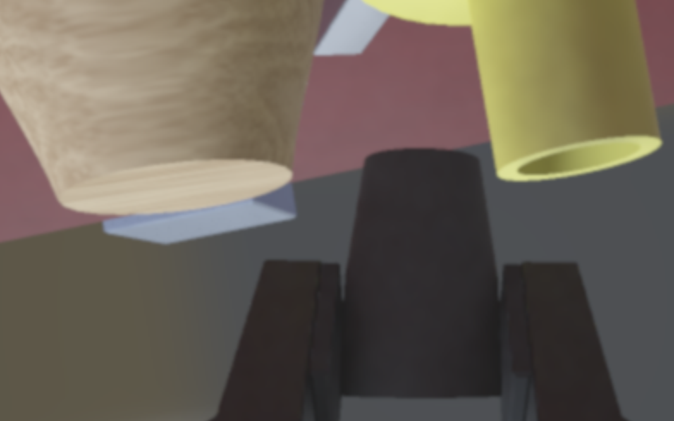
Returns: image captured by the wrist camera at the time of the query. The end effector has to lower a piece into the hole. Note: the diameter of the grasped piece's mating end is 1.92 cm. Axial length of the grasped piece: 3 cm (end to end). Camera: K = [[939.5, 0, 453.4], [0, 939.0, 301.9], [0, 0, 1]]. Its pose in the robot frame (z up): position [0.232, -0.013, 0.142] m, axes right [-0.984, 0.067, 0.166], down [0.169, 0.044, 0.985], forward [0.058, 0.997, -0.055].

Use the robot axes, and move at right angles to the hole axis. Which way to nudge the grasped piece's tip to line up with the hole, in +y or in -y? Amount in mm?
+y, 31 mm

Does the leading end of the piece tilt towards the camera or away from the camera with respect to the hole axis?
Away

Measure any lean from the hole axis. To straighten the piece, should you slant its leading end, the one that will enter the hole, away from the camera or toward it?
toward

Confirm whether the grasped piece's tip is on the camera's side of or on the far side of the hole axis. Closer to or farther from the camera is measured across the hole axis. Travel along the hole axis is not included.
Camera's side

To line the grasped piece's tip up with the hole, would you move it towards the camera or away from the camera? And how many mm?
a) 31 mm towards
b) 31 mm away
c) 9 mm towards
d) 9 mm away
b

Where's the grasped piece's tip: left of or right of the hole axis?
Left

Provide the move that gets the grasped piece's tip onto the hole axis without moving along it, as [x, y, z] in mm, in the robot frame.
[-22.3, 30.6, 0.0]

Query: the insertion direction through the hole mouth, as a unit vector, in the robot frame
[0.00, 0.00, -1.00]

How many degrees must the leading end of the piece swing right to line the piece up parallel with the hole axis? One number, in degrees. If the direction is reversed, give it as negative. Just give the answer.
-9.7

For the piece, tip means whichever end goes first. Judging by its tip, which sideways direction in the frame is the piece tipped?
Right
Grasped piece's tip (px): (422, 160)
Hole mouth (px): (578, 159)
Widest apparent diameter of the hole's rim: 126 px
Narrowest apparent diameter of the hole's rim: 23 px
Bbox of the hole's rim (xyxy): [517, 142, 640, 175]
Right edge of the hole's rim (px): (640, 148)
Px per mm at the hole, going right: 6.4
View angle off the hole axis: 79.7°
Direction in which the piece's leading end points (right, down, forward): [0.00, -1.00, 0.07]
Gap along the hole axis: 2 mm
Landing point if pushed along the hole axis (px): (419, 143)
